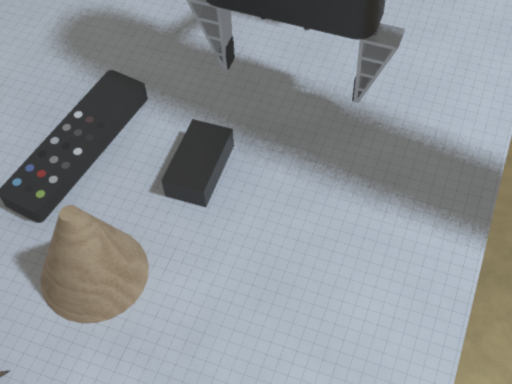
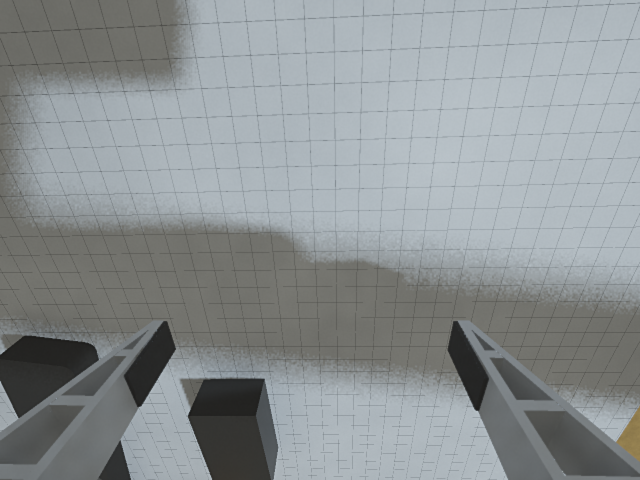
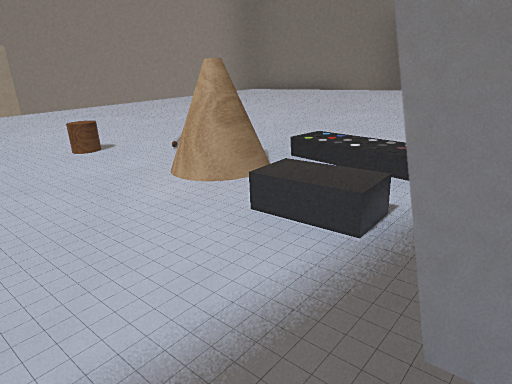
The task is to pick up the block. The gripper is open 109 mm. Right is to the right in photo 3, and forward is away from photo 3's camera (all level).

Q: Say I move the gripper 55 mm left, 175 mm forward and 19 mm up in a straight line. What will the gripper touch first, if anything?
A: Nothing
